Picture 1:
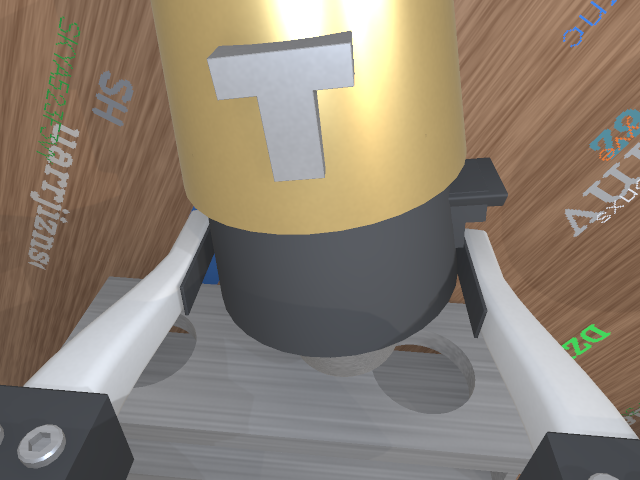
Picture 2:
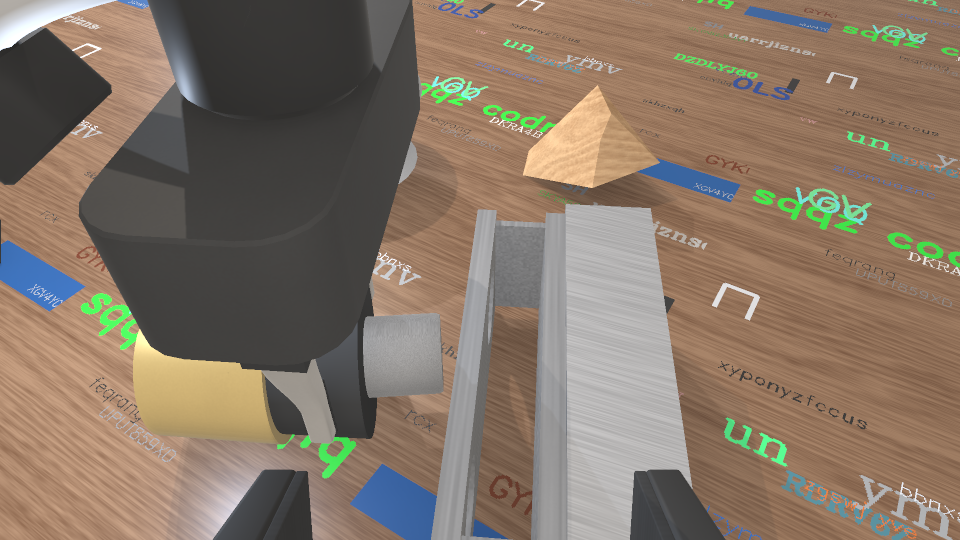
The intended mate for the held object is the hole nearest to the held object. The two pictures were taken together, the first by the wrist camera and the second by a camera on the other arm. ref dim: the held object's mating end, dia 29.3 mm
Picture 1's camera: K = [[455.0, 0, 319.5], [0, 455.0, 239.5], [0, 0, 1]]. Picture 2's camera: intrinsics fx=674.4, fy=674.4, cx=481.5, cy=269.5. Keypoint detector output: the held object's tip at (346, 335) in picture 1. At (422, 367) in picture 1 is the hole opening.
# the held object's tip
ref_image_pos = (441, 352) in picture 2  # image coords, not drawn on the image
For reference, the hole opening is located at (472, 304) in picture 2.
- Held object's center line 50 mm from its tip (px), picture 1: (325, 182)
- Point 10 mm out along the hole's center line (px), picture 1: (428, 345)
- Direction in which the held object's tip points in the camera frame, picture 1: [0.12, 0.80, 0.59]
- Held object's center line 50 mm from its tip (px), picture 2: (303, 360)
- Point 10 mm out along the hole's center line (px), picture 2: (446, 303)
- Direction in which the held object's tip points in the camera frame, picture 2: [1.00, -0.05, 0.05]
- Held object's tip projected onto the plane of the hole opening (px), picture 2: (466, 354)
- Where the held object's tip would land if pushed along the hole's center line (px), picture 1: (344, 356)

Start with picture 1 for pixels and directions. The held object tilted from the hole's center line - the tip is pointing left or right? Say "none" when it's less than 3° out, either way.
Right

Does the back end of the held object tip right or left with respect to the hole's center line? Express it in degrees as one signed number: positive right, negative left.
-9

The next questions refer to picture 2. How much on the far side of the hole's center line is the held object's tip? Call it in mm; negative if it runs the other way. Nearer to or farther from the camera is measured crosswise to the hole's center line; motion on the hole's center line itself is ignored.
-13.5

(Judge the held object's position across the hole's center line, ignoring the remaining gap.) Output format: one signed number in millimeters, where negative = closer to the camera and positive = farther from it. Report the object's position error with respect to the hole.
-13.5
